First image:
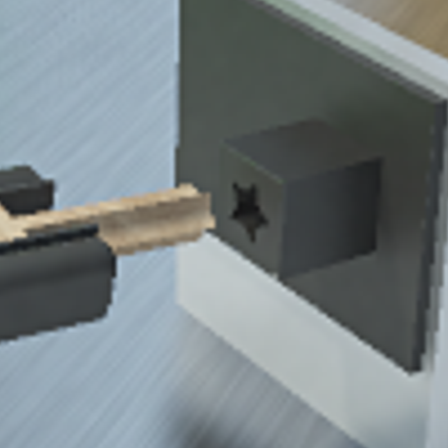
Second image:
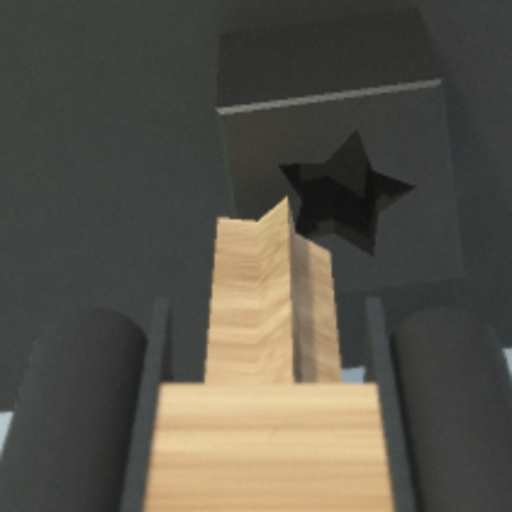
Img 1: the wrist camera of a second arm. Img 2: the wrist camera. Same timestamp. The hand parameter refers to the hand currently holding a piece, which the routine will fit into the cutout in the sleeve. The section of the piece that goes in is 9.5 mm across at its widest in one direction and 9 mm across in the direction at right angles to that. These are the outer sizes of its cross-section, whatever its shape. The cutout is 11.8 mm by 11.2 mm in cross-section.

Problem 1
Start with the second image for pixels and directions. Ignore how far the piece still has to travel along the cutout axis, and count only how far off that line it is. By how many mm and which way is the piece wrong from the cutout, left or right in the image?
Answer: 6 mm left

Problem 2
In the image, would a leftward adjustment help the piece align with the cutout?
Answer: No

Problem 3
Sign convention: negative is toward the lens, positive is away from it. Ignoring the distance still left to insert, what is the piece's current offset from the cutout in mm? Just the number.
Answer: 2

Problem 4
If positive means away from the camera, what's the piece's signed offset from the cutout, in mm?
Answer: +2 mm

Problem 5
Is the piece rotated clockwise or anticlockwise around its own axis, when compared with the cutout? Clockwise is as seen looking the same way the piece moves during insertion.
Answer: Clockwise

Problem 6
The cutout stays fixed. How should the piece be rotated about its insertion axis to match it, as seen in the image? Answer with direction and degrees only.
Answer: counterclockwise 8 degrees

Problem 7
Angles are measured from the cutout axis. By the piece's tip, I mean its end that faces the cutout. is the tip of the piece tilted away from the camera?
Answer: yes

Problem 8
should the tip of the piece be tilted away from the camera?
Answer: no

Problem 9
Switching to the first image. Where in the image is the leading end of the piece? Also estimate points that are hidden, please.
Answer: (200, 211)

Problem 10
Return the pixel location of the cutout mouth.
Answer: (248, 210)

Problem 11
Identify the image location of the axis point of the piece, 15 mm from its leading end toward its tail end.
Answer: (124, 226)

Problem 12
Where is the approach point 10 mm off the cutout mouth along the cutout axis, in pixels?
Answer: (198, 224)

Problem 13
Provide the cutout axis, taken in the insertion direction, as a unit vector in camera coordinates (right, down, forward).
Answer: [0.80, -0.24, 0.55]

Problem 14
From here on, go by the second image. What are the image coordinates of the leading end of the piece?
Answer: (268, 251)

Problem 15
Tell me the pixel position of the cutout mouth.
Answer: (342, 196)

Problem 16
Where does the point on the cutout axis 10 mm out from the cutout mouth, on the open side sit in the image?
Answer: (349, 247)

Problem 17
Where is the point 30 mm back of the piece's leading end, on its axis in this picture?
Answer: (268, 426)

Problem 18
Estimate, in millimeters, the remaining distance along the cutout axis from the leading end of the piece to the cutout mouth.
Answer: 5 mm

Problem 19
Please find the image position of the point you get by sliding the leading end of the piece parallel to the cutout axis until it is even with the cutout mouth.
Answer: (267, 226)

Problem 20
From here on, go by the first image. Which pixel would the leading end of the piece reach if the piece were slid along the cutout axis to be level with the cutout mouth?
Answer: (225, 205)
